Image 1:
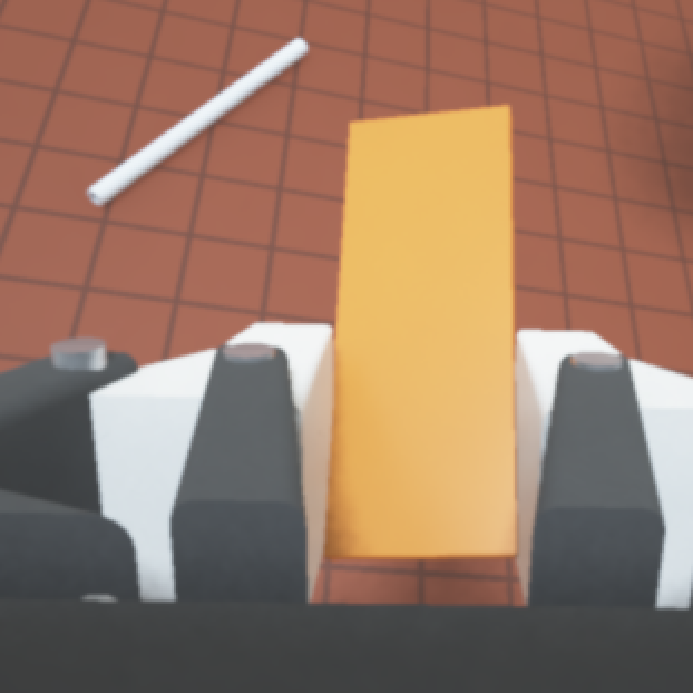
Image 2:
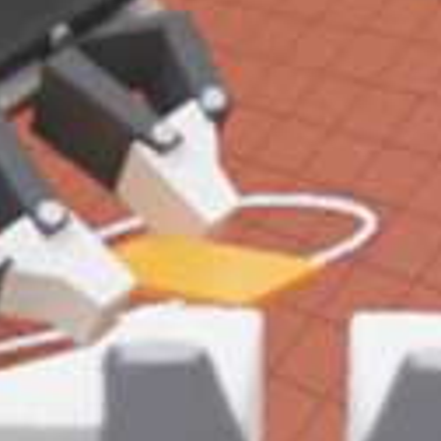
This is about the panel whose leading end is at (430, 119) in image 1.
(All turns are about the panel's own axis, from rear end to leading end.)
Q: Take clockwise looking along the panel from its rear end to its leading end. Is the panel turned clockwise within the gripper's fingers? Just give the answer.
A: no
